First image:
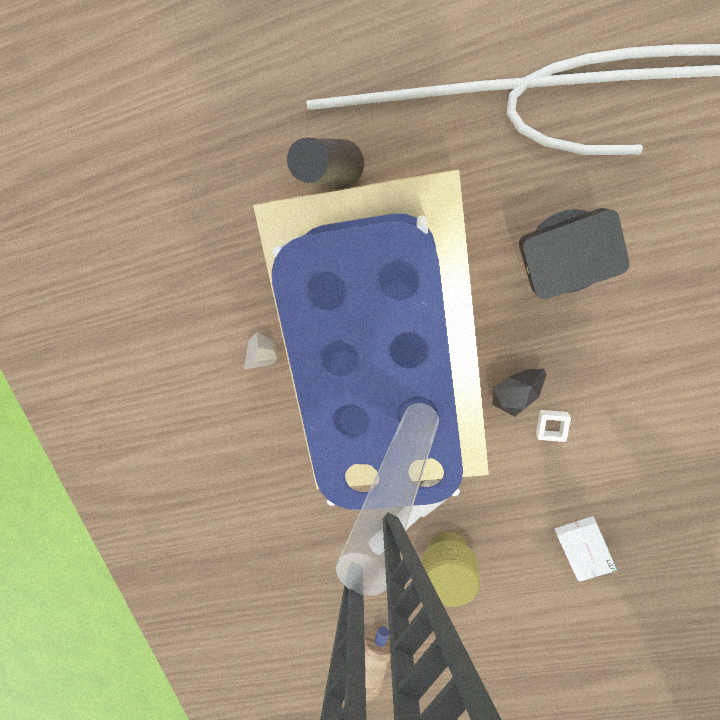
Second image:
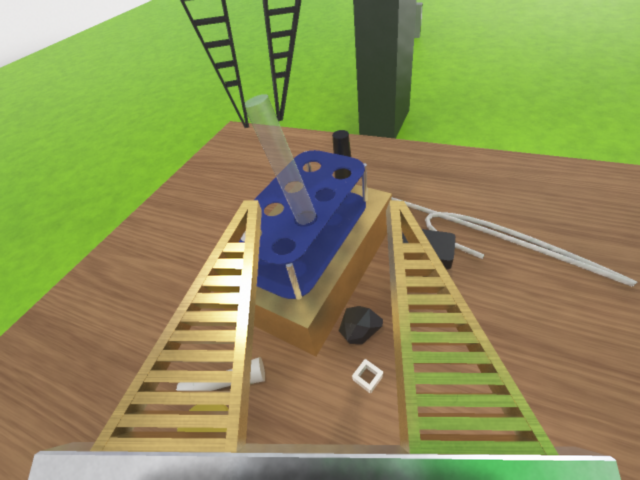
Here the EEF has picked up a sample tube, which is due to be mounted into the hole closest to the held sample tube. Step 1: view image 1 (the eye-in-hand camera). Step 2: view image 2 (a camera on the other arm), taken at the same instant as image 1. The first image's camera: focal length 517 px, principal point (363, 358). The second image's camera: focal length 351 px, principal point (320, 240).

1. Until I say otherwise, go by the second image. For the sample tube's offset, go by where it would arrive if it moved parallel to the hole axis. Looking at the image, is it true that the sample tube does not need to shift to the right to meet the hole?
Yes

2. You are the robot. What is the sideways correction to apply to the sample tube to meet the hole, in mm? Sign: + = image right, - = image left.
-1 mm

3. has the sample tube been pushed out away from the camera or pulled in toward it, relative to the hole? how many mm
pulled in toward the camera, 2 mm

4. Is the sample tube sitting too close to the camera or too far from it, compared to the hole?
Too close

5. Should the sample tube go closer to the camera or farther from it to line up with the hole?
Farther

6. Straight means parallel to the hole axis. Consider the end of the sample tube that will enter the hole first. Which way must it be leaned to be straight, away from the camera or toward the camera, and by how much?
Away from the camera, 5.8°

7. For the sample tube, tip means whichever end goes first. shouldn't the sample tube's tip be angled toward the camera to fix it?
no

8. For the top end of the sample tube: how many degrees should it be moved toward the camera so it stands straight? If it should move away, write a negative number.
+5.8°

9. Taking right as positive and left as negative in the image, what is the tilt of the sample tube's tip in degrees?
9.5°
